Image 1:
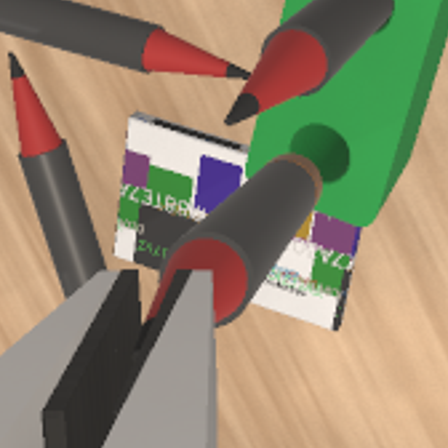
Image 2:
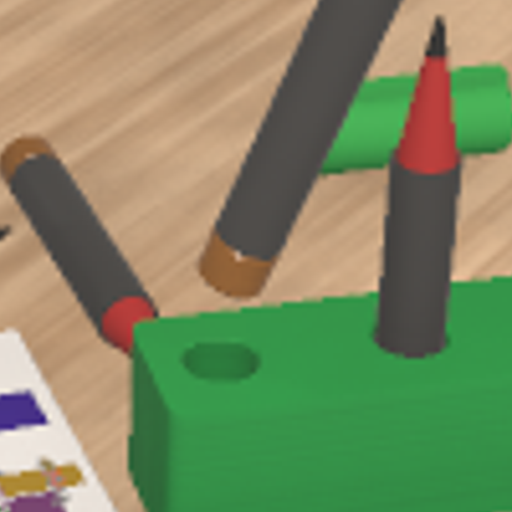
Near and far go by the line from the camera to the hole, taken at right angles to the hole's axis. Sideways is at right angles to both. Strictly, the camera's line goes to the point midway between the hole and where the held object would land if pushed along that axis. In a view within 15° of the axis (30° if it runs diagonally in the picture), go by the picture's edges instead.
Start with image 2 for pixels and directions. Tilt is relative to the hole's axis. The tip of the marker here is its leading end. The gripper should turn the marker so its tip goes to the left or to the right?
So the tip goes to the right.
